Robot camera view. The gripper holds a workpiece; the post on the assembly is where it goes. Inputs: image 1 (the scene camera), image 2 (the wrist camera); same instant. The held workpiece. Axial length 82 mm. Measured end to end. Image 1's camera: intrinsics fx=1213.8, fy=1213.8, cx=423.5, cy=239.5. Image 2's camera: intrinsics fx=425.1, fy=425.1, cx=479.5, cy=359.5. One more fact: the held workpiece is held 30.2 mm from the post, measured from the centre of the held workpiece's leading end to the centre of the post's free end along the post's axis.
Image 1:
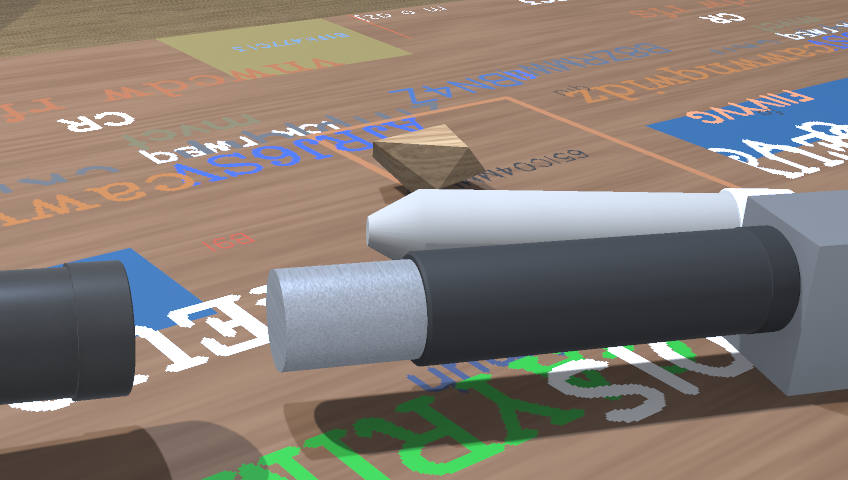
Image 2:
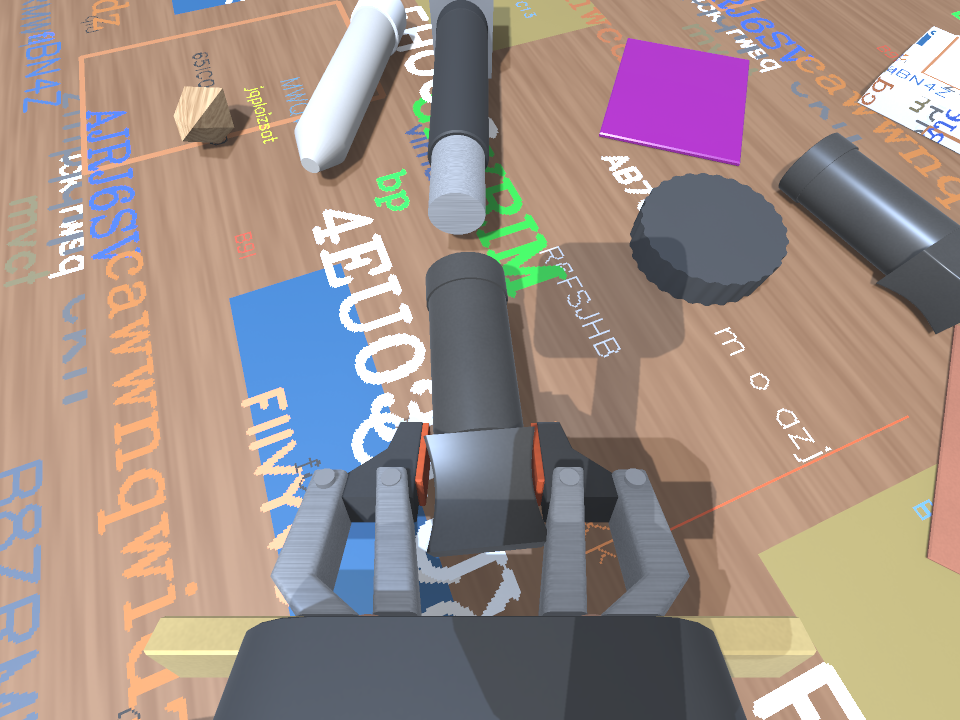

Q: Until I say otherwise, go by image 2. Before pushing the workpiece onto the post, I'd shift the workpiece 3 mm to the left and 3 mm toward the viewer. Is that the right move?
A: No. That move goes the wrong way. Tilt the workpiece's rear end 5° to the left and 3° away from the viewer, pivoting on its leading end. Move the workpiece 3 mm to the left and 3 mm away from the viewer. Then push it straight on.
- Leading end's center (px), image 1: x=123, y=327
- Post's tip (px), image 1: x=275, y=320
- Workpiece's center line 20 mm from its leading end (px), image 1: x=13, y=336
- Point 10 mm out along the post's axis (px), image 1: x=226, y=324
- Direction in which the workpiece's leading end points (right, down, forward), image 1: [0.92, -0.05, 0.40]
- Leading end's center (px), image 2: x=465, y=278
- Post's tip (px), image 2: x=456, y=214
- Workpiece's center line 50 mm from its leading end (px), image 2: x=477, y=423
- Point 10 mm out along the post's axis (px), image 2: x=456, y=236
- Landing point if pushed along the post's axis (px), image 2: x=466, y=208
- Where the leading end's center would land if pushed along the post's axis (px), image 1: x=279, y=314
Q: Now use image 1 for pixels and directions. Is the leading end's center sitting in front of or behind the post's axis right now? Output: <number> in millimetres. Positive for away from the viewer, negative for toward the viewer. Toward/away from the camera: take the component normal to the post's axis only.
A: -5
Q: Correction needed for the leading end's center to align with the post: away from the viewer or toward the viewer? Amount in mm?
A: Away, 5 mm
